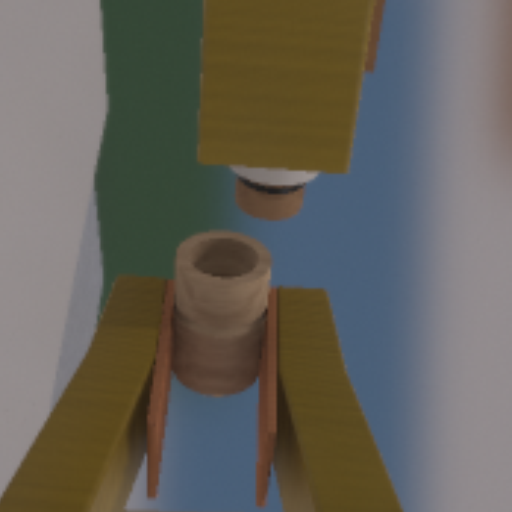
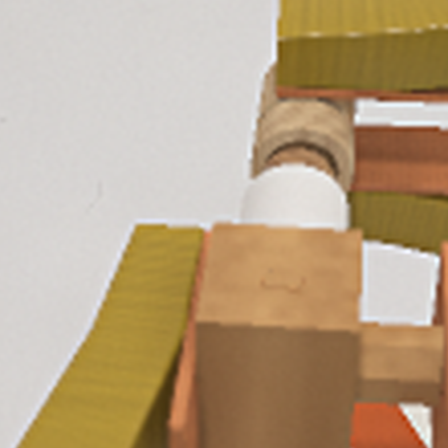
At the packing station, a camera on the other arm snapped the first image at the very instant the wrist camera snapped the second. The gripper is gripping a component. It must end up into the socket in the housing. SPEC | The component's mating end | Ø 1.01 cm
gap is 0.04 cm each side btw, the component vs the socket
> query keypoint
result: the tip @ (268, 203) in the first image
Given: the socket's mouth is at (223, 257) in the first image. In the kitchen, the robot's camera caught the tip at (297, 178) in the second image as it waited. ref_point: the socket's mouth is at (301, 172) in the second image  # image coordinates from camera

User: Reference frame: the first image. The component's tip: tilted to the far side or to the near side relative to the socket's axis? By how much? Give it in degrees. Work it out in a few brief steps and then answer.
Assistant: Tip at (268, 203)
10 mm back along its center line: (275, 143)
If it were straight, that would be at (273, 143)
The difference has a component of 0.1 px to the far side
At about 3.2 px/mm, that's 0.1 / 3.2 = 0.0 mm
Its tail end leans asin(0.0 / 10) = 0° that way
So: 0°
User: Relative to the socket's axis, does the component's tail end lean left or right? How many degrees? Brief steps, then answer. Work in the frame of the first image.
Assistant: Tip at (268, 203)
10 mm back along its center line: (275, 143)
If it were straight, that would be at (273, 143)
The difference has a component of 1.6 px right
At about 7.03 px/mm, that's 1.6 / 7.03 = 0.2 mm
Its tail end leans asin(0.2 / 10) = 1° that way, so its tip points left
So: 1° right
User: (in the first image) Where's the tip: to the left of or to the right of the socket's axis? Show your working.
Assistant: Tip at (268, 203), socket at (223, 257)
Gap along the axis ≈ 10.1 mm
Pushed straight in, it lands at (262, 259)
Its miss has a component of 38.8 px right
Scale that way ≈ 6.51 px/mm
Offset = 38.8 / 6.51 = 6.0 mm
So: right
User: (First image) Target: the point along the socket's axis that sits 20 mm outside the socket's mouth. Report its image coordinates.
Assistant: (231, 141)
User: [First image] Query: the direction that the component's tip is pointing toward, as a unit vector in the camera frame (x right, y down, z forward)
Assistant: [-0.06, 0.81, 0.59]
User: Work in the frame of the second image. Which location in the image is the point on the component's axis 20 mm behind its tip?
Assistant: (288, 270)
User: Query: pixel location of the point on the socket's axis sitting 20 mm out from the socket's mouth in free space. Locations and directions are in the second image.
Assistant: (293, 259)
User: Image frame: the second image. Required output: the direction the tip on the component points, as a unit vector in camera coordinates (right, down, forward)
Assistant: [0.07, -0.58, 0.81]
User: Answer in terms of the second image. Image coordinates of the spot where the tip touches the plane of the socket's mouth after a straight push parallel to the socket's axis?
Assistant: (301, 137)
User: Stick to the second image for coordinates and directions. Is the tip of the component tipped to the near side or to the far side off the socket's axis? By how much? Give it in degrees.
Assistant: 1° to the far side
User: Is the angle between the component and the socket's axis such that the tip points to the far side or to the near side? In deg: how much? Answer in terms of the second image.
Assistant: 1° to the far side
